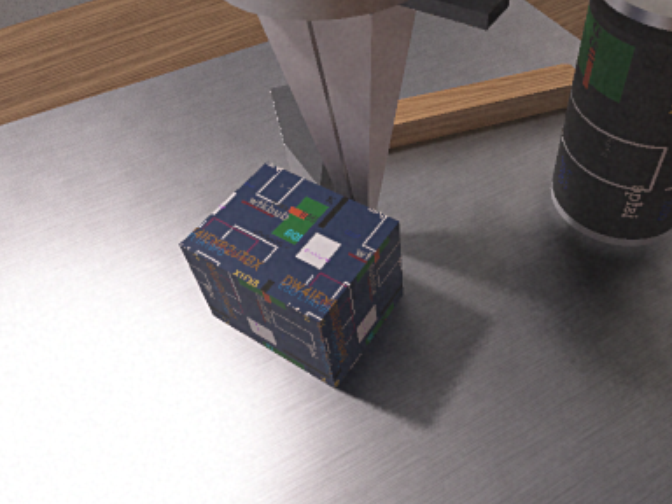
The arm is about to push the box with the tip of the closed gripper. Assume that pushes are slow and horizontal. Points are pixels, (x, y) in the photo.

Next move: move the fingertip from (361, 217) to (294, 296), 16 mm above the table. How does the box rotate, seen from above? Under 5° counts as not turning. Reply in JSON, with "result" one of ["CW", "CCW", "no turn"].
{"result": "no turn"}
